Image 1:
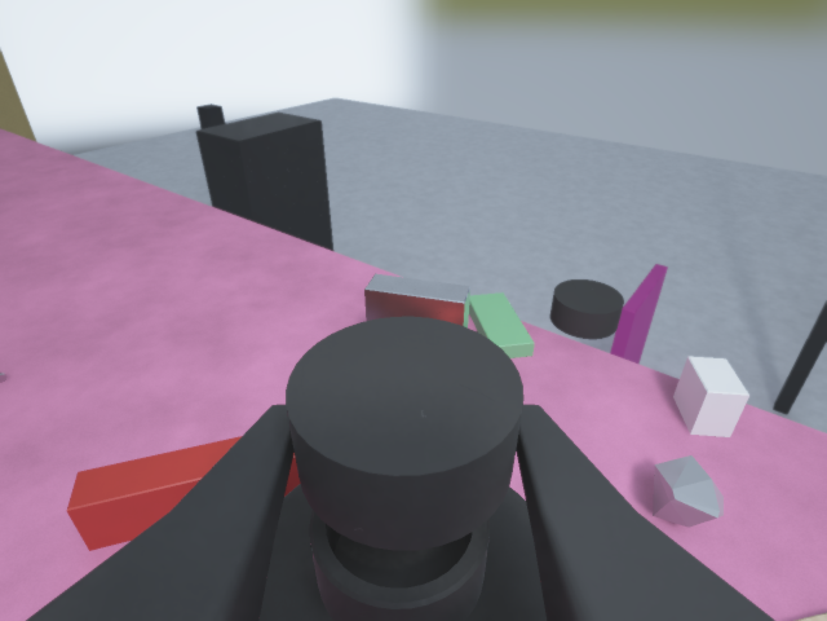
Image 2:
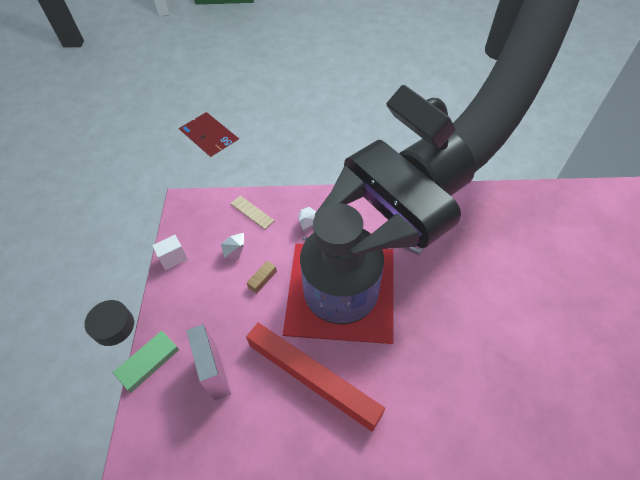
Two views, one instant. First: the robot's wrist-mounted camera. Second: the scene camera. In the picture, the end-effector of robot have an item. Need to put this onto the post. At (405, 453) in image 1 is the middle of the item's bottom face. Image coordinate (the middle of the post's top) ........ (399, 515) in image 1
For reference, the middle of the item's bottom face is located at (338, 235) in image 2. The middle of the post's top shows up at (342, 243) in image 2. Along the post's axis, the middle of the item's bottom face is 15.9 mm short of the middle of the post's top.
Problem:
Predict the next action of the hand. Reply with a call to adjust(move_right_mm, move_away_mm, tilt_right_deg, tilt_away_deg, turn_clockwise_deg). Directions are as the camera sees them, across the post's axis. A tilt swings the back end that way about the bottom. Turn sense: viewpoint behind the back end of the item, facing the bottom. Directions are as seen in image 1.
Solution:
adjust(-1.6, -4.5, 0, 0, 0)

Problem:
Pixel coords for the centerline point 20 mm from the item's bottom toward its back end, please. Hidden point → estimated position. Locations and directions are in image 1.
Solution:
(405, 385)

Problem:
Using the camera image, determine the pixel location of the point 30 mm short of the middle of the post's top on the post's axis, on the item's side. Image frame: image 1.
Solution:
(397, 422)

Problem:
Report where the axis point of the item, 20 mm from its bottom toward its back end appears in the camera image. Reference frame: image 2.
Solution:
(338, 223)

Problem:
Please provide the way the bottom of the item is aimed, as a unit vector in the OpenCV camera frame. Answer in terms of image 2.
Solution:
[0.03, 0.56, 0.83]

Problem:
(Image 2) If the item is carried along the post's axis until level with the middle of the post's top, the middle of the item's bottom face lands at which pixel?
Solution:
(337, 244)

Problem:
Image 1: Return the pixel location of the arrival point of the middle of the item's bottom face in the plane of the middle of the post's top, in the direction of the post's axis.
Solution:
(406, 498)
